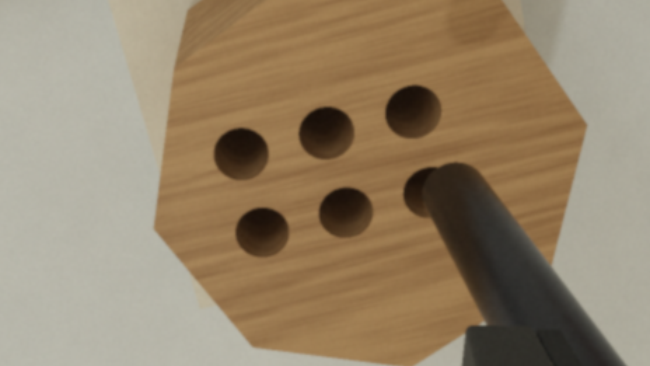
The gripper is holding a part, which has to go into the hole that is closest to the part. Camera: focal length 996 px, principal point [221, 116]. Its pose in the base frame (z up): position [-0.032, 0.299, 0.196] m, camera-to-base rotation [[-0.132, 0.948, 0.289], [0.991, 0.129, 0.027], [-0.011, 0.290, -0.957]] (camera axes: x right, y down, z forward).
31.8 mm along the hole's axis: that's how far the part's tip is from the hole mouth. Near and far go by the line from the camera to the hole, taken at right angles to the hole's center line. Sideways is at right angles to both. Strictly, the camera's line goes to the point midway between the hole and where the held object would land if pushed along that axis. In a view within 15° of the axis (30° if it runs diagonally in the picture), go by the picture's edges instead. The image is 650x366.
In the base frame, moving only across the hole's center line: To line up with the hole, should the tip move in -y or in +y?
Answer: +y
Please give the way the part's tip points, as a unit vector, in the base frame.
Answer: [0.05, 0.03, -1.00]
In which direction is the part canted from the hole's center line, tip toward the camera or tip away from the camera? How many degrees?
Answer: away, 3°
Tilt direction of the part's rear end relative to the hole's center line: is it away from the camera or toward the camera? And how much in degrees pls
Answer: toward, 3°
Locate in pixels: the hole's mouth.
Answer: [413, 112]
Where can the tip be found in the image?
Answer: [453, 190]
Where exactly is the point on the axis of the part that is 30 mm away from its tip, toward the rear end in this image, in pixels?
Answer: [520, 297]
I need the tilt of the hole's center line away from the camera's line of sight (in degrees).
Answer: 19°
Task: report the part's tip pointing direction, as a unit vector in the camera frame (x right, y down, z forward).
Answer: [0.03, -0.24, 0.97]
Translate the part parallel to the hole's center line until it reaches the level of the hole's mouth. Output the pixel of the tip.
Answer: [407, 112]
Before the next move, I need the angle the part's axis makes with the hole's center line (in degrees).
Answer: 3°
